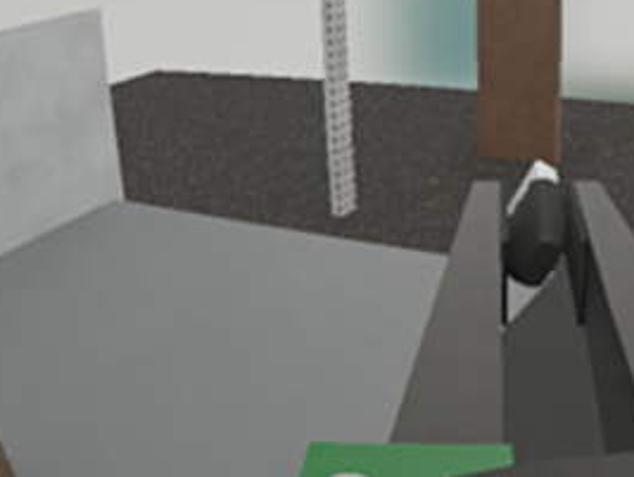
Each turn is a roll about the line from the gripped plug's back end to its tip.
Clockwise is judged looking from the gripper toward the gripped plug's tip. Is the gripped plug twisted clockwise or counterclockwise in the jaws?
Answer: Clockwise
